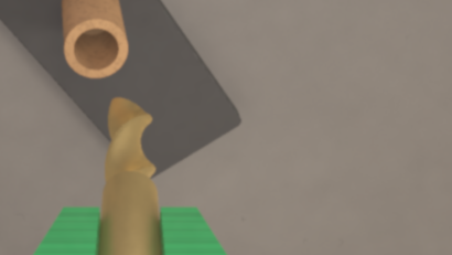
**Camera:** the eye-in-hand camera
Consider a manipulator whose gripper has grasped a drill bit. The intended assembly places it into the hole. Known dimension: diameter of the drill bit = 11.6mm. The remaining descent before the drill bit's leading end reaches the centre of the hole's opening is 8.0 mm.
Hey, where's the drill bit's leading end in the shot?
x=130, y=111
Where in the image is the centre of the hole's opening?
x=96, y=49
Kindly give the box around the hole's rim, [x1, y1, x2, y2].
[73, 28, 118, 69]
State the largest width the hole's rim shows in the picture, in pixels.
45
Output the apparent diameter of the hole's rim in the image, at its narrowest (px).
41
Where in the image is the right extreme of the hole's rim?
x=118, y=45
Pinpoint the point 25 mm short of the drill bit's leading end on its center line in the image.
x=130, y=151
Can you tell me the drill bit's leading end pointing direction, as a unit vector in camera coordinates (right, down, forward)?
[0.00, -0.53, 0.85]
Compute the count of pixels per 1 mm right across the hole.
3.8
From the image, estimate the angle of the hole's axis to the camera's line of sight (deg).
27
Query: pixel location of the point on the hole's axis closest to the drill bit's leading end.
x=98, y=64
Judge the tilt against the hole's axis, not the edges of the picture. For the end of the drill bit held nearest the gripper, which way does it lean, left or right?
left
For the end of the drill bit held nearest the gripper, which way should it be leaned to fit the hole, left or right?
right
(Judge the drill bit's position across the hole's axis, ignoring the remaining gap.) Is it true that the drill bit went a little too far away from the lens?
Yes
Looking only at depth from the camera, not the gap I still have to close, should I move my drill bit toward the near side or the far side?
Toward the near side.
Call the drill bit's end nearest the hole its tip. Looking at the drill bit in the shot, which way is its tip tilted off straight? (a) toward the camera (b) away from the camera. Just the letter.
b
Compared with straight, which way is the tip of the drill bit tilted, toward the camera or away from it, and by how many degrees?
Away from the camera, 11°
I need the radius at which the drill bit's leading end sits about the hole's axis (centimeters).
1.64
